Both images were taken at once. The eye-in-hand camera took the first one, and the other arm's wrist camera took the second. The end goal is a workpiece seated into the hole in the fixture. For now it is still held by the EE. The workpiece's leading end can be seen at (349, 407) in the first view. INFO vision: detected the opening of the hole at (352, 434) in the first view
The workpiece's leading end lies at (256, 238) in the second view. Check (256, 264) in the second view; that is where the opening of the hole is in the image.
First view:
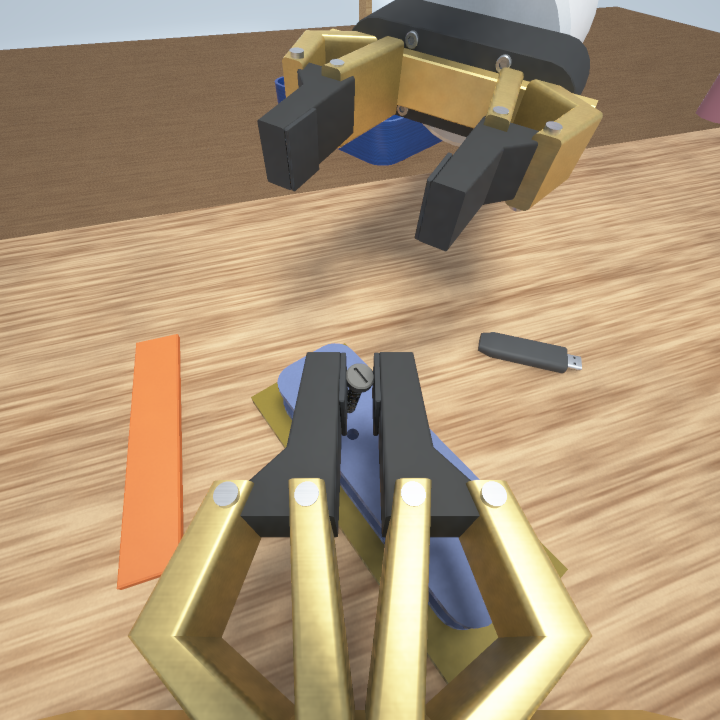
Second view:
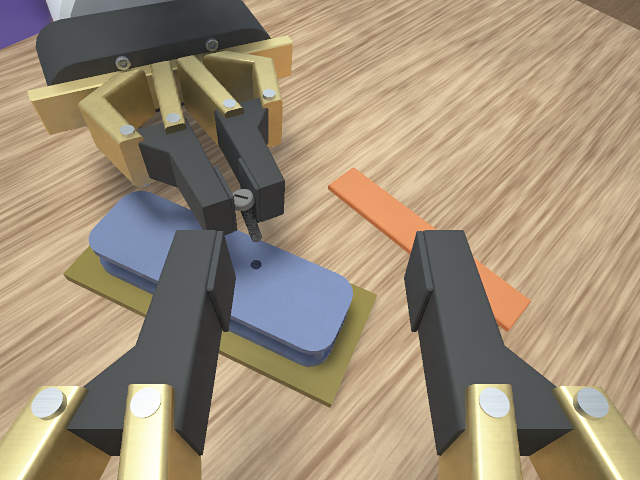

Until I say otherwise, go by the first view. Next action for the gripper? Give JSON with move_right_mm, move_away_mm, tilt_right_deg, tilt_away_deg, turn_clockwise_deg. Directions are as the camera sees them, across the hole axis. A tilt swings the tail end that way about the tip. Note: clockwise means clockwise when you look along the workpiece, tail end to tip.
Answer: {"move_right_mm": 0.8, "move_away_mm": -0.1, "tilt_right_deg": -9, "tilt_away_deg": 9, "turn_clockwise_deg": 0}

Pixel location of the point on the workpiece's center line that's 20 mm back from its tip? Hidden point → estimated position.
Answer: (359, 379)

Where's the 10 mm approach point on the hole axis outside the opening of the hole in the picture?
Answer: (352, 420)

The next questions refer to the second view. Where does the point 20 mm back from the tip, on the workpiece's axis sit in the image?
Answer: (242, 201)

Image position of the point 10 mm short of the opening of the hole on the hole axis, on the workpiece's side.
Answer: (255, 251)

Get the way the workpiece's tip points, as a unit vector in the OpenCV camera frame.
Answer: [0.11, 0.59, 0.80]

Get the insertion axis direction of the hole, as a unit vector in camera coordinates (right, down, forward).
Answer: [-0.09, 0.56, 0.83]

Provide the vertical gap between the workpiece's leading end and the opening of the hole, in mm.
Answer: 18.2 mm

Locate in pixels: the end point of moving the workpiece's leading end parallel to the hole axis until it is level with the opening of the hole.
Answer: (258, 263)

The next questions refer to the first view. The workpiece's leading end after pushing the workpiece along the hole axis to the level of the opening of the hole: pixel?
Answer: (350, 434)
